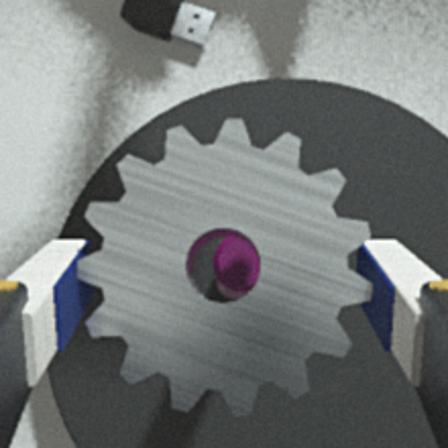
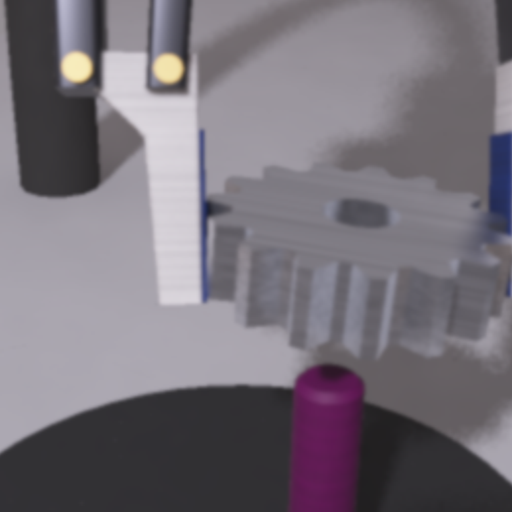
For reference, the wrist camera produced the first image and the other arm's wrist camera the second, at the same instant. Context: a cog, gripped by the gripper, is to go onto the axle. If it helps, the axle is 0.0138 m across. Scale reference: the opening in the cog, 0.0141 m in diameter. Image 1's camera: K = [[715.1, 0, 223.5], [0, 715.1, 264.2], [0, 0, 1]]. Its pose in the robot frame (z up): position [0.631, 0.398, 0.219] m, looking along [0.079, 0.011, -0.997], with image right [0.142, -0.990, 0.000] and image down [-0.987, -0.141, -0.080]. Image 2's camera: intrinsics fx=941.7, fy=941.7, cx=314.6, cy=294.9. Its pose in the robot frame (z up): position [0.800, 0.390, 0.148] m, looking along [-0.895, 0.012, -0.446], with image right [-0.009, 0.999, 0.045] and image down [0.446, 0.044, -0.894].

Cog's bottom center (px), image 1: (226, 270)
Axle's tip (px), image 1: (242, 262)
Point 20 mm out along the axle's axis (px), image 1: (244, 254)
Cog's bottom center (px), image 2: (352, 284)
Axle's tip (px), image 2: (330, 378)
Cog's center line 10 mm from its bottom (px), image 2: (358, 235)
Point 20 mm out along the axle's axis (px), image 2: (335, 284)
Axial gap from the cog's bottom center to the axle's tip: 18 mm
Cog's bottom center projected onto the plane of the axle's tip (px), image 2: (346, 368)
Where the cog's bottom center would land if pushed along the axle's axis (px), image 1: (226, 276)
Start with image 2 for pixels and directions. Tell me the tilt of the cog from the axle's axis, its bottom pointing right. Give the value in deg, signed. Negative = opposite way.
-3
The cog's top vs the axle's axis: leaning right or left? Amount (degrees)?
Right, 3°
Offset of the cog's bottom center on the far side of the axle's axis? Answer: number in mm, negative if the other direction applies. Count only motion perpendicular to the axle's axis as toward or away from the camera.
+4
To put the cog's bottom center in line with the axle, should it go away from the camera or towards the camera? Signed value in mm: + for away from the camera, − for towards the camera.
-4
